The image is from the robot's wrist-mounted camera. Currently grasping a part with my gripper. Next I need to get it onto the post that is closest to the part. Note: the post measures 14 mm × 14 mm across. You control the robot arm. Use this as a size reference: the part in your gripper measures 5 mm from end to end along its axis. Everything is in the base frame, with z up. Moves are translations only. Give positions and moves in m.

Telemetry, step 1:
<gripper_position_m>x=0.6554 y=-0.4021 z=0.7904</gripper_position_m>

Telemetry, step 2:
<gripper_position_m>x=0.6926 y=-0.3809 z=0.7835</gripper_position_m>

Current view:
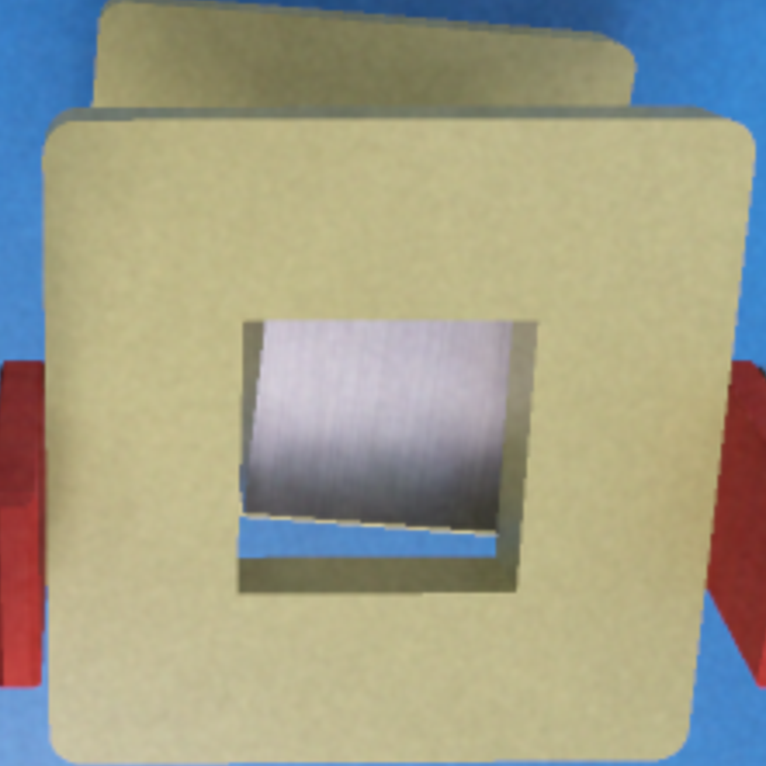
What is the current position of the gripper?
x=0.6926 y=-0.3809 z=0.7835
